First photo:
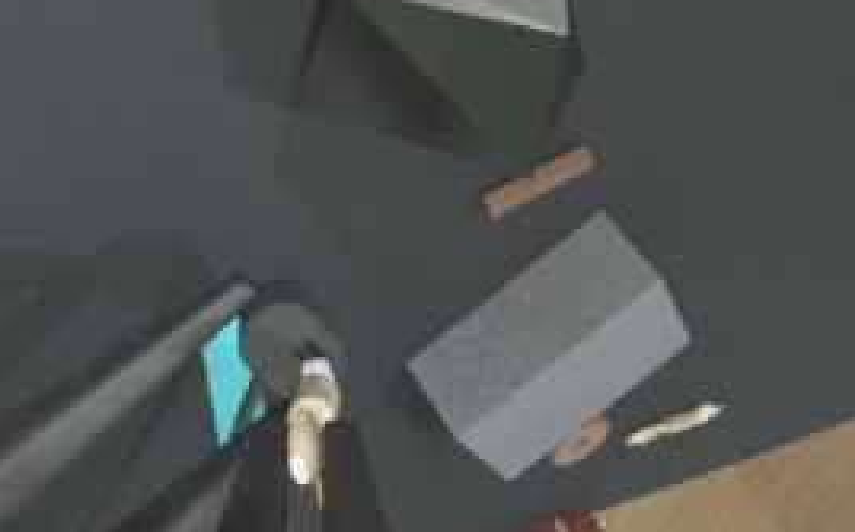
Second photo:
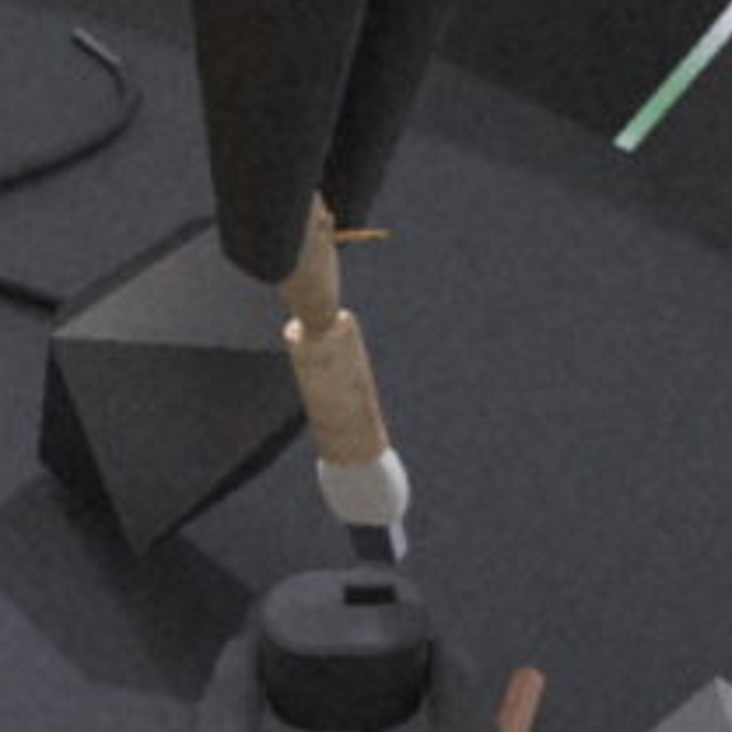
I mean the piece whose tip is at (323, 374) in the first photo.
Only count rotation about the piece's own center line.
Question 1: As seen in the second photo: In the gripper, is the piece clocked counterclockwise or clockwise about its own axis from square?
counterclockwise
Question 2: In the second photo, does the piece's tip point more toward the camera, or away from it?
away
